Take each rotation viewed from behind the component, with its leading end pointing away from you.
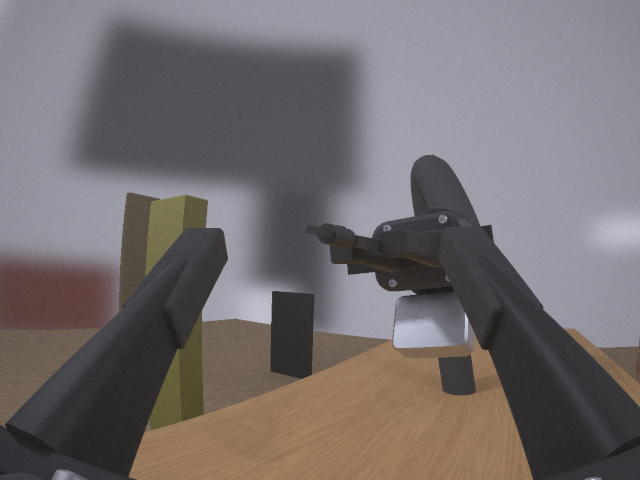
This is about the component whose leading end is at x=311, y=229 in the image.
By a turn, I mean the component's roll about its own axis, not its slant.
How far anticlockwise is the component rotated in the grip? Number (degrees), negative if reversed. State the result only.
18
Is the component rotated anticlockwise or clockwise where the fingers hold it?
Anticlockwise
